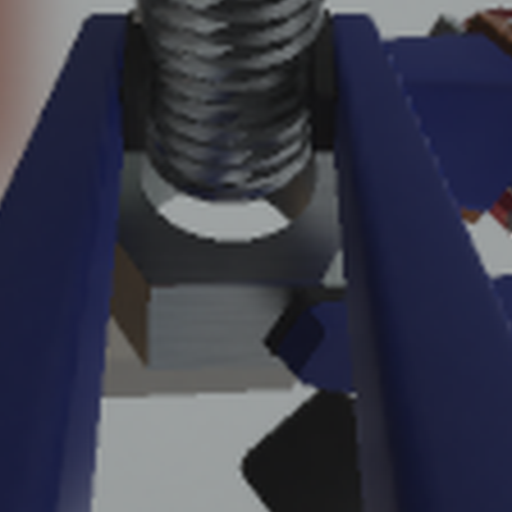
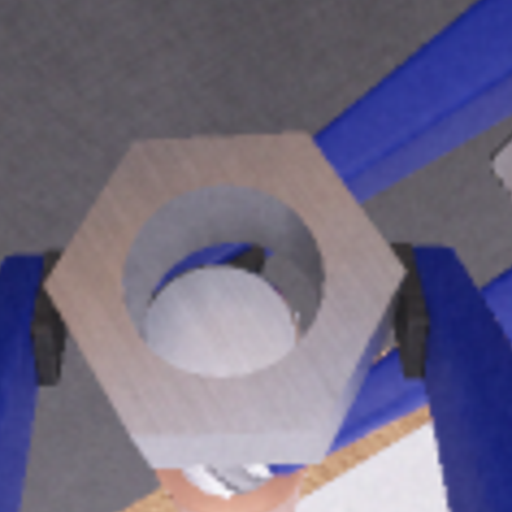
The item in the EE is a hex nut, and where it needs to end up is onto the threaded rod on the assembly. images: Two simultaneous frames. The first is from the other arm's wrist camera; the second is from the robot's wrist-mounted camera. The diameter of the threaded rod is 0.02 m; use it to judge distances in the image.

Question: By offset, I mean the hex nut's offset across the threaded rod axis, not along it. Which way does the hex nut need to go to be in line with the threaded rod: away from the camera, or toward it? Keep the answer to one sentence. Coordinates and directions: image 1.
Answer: It needs to go away from the camera.
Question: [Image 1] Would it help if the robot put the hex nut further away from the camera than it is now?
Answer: Yes
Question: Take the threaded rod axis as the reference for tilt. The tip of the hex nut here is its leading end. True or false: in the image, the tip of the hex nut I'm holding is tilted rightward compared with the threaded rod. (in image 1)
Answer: True
